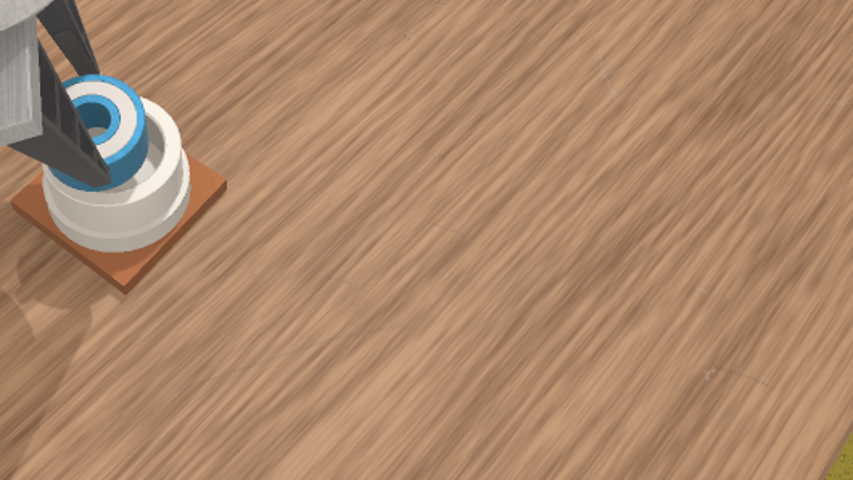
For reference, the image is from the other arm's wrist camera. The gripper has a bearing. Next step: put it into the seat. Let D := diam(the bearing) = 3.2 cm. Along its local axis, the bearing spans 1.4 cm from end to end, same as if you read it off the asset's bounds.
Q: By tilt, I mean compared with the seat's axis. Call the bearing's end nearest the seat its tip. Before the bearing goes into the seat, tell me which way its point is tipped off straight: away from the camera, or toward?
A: Away
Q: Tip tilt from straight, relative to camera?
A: 7° away from the camera.
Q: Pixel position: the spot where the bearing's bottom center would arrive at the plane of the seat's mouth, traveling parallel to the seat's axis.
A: (98, 153)
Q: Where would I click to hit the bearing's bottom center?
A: (96, 144)
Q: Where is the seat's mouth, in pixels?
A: (111, 146)
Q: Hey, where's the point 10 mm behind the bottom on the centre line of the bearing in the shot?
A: (92, 127)
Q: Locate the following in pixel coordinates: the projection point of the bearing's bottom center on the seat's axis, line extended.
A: (109, 138)
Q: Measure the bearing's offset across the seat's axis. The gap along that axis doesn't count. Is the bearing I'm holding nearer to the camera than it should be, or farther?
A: It's nearer than it should be.
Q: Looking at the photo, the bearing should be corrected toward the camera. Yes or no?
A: No
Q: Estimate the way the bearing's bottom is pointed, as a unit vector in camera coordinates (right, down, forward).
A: [0.00, 0.47, 0.88]
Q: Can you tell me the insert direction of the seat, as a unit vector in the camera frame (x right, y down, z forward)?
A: [0.01, 0.57, 0.82]
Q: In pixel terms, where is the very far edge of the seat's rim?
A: (102, 106)
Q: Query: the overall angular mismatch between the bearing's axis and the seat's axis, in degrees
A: 7°
